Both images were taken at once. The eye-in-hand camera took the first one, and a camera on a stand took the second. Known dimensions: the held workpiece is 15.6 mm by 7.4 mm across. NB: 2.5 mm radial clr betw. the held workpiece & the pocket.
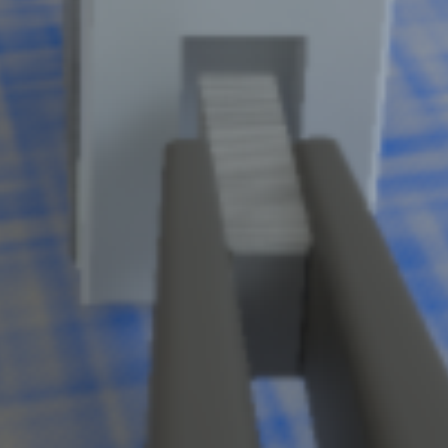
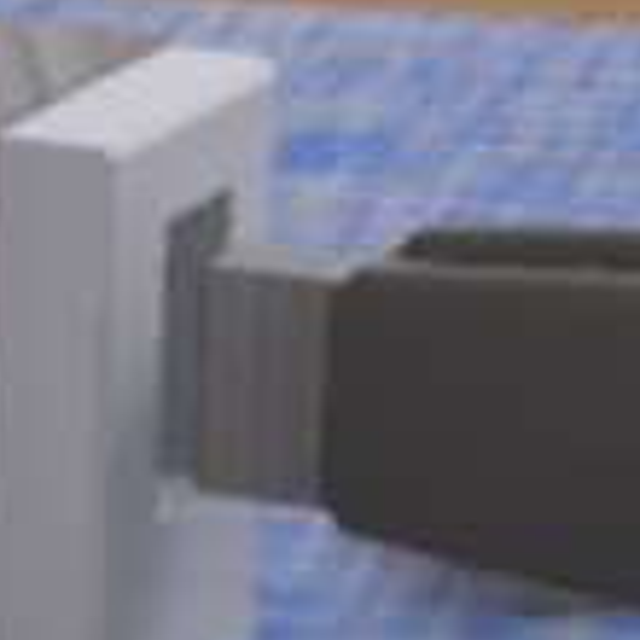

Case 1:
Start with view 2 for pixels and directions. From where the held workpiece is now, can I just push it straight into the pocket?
Yes. It's lined up and straight, so guide it straight in.

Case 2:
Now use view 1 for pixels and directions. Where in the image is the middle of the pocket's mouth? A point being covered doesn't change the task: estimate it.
(240, 119)

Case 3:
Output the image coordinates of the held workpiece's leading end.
(232, 133)

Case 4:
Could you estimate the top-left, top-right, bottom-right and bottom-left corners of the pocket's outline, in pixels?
(182, 36), (308, 34), (296, 200), (176, 201)

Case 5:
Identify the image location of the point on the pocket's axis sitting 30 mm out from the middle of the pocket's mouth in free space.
(284, 353)

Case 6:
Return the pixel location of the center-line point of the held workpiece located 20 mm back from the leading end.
(259, 283)

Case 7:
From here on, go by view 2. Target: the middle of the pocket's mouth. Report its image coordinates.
(194, 354)

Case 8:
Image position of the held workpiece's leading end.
(212, 366)

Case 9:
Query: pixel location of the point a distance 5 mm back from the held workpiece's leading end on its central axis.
(283, 375)

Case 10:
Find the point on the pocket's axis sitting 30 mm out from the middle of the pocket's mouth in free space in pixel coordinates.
(626, 409)

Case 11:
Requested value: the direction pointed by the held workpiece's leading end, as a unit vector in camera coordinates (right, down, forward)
[-0.92, -0.16, 0.35]

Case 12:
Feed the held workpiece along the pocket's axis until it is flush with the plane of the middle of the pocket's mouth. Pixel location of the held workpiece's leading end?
(188, 363)

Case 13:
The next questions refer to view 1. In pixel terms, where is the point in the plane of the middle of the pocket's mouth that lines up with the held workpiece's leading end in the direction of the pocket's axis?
(230, 122)
